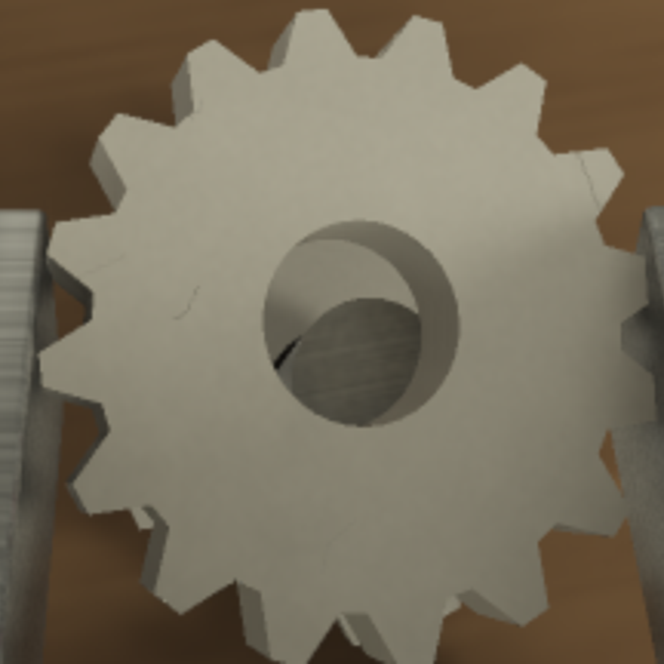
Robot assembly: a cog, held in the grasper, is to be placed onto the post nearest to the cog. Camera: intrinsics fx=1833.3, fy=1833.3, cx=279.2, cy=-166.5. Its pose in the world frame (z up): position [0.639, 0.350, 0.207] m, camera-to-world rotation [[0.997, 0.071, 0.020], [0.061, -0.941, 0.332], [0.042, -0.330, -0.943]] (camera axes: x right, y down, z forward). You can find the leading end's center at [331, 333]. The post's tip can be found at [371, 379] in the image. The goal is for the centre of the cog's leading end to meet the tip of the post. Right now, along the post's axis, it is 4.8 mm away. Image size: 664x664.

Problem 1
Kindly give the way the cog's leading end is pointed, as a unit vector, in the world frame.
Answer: [-0.11, 0.00, -0.99]
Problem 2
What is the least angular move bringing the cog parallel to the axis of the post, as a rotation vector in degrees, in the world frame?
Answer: [0, -6, 0]
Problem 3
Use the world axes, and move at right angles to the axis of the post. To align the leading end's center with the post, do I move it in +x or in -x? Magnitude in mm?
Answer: +x, 3.3 mm
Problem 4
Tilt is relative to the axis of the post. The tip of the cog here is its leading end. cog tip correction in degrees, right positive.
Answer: 6
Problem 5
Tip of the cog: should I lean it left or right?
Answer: Right.
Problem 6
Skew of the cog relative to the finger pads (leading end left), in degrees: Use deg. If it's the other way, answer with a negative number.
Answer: 7
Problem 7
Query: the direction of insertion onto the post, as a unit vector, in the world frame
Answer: [0.00, 0.00, -1.00]
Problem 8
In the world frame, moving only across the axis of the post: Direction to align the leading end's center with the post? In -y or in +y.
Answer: -y
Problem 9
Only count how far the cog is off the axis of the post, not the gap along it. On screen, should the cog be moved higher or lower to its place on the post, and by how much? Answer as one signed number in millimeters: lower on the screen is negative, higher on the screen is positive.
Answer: -2.8 mm
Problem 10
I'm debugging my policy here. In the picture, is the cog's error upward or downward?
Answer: Upward
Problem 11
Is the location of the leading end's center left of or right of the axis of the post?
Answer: left
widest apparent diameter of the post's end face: 166 px
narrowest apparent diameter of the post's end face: 158 px
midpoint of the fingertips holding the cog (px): [340, 314]
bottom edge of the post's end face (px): [372, 463]
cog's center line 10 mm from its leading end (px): [360, 322]
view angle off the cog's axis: 11 deg
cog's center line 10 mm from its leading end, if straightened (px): [342, 321]
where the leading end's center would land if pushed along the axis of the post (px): [326, 338]
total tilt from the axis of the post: 6 deg
